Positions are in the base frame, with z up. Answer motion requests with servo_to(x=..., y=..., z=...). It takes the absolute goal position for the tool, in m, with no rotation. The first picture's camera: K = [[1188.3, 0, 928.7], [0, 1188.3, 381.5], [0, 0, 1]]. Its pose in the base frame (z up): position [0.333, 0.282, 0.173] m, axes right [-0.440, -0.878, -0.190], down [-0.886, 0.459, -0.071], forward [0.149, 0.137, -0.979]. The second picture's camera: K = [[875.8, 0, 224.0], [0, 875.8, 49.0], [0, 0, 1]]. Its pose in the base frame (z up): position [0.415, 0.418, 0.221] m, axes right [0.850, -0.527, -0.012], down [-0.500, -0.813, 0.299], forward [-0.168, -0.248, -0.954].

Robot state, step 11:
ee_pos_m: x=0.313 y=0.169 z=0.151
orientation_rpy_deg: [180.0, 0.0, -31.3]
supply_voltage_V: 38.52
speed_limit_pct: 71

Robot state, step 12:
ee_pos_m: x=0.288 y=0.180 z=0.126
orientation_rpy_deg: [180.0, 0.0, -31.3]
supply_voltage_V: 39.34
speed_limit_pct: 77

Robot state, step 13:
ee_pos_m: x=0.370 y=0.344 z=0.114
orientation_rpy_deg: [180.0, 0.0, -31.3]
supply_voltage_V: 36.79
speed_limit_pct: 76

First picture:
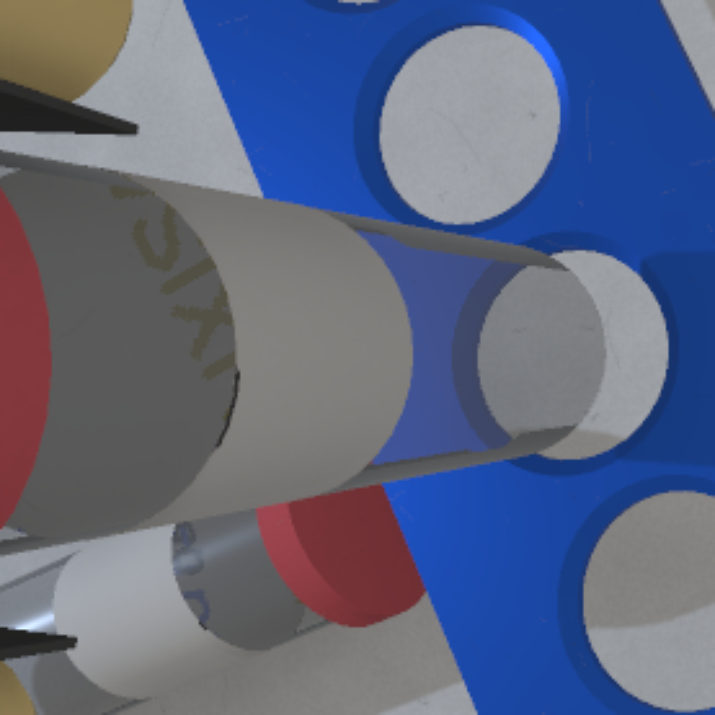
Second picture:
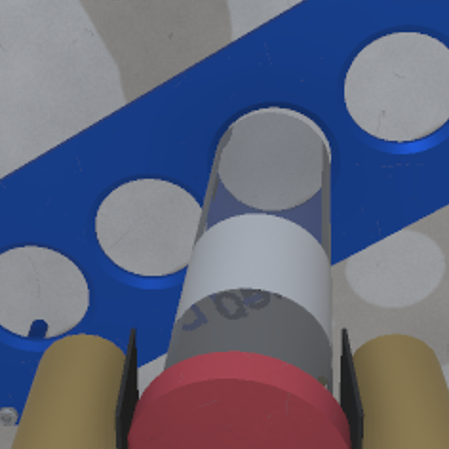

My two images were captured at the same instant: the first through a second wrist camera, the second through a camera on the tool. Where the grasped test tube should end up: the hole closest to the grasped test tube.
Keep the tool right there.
servo_to(x=0.370, y=0.344, z=0.114)
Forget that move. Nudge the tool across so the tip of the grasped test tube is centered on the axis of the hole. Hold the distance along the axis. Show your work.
Now at x=0.370 y=0.344 z=0.114
Move by x=-0.001 y=-0.003 z=0.000
x: 0.370 - 0.001 = 0.369
y: 0.344 - 0.003 = 0.341
z: 0.114 + 0.000 = 0.114
Answer: servo_to(x=0.369, y=0.341, z=0.114)
